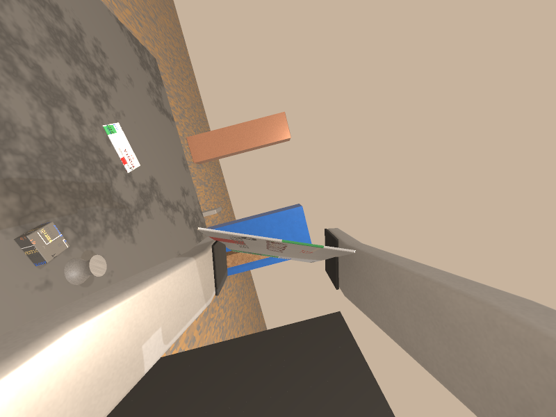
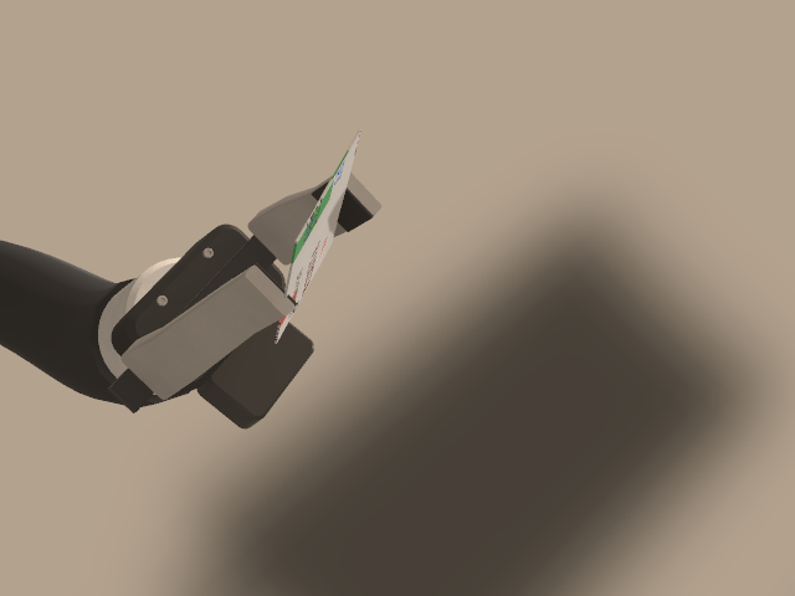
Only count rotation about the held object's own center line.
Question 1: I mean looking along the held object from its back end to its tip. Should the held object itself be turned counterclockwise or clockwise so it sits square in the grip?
Counterclockwise
